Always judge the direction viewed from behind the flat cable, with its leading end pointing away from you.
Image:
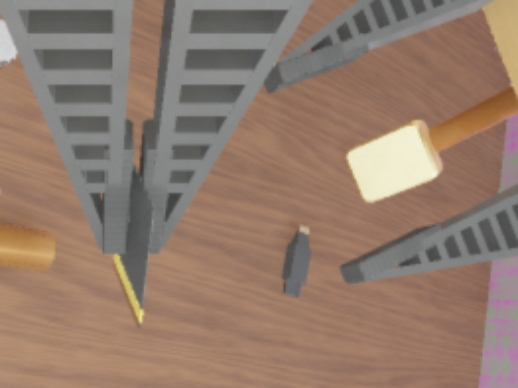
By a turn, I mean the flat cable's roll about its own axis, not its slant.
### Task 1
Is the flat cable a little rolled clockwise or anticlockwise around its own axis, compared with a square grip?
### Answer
Anticlockwise
